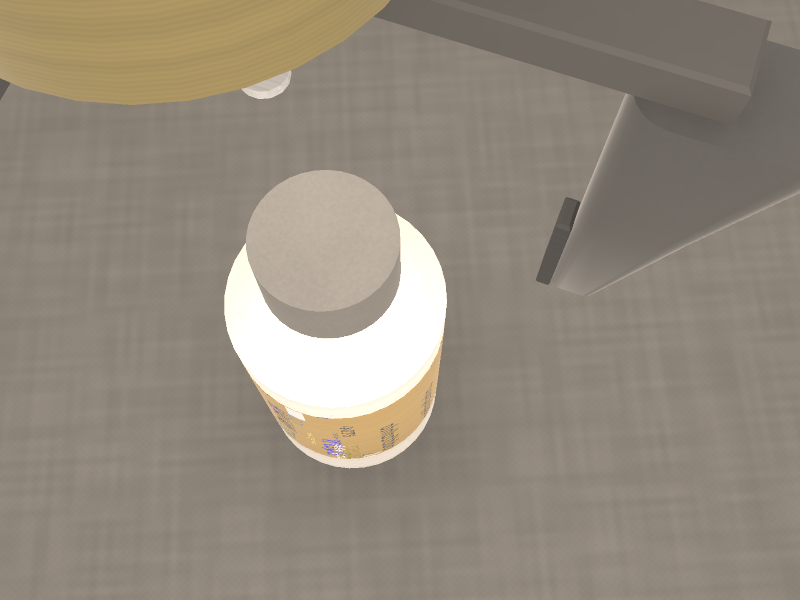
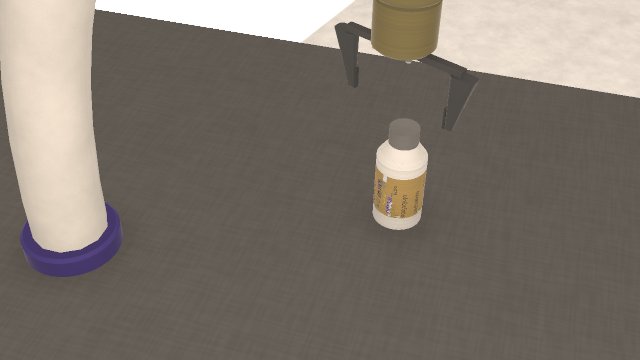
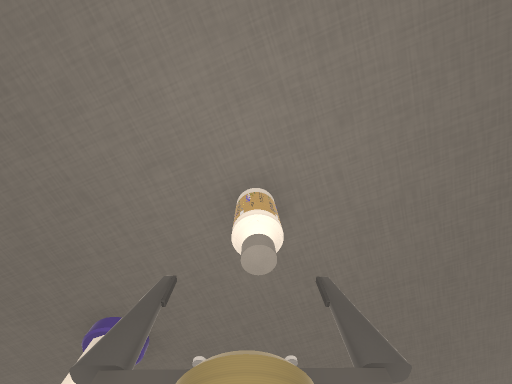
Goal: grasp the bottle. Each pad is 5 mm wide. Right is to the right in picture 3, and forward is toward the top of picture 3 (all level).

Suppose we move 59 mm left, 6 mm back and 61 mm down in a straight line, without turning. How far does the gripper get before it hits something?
About 36 mm
